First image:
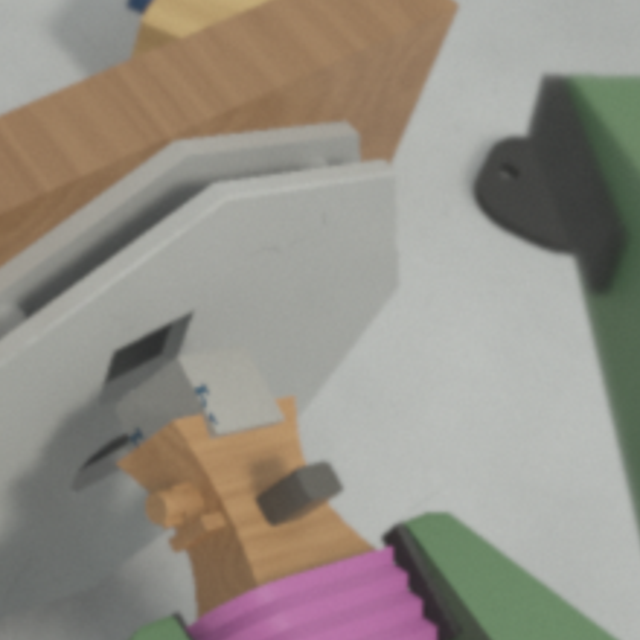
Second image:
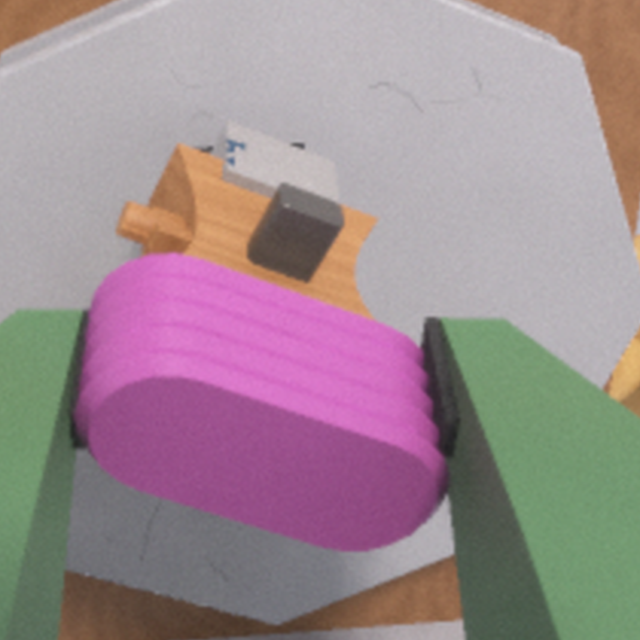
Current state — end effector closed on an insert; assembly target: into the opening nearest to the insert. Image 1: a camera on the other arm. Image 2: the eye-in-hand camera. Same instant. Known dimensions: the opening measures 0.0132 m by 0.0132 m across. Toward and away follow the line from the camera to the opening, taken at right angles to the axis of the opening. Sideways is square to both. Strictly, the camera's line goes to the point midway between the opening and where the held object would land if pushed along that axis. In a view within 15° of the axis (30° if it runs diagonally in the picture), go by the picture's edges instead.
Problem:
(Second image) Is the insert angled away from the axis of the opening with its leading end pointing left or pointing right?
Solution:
right

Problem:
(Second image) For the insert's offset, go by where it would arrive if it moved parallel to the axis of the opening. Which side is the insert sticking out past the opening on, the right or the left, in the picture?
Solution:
right

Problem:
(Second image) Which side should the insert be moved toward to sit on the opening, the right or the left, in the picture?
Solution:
left

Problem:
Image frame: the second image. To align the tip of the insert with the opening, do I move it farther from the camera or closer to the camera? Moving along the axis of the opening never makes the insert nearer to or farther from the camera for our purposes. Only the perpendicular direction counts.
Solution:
farther

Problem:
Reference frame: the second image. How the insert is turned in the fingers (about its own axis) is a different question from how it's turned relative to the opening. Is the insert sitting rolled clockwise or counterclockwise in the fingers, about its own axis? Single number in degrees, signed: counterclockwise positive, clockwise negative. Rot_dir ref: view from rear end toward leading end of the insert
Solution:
-22.5

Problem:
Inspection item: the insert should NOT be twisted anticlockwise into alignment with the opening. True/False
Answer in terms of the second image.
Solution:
False

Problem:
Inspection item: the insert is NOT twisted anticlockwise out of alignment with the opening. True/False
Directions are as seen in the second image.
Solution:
True

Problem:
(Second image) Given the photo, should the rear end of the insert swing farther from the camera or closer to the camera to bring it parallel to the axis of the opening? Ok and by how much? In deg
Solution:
8.6° closer

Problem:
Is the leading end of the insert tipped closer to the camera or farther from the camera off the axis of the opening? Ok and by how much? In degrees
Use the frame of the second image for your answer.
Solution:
8.6° closer
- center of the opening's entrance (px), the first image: [144, 360]
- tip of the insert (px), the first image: [178, 374]
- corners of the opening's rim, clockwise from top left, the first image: [113, 351], [194, 310], [173, 369], [94, 410]
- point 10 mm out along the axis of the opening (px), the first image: [193, 418]
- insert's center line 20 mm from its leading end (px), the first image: [254, 521]
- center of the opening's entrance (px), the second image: [247, 198]
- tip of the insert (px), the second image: [256, 183]
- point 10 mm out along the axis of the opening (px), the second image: [260, 231]
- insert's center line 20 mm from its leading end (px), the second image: [259, 292]
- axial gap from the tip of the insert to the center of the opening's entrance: 5.7 mm
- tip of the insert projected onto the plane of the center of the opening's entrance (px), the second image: [248, 166]
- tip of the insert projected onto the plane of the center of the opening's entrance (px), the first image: [151, 341]
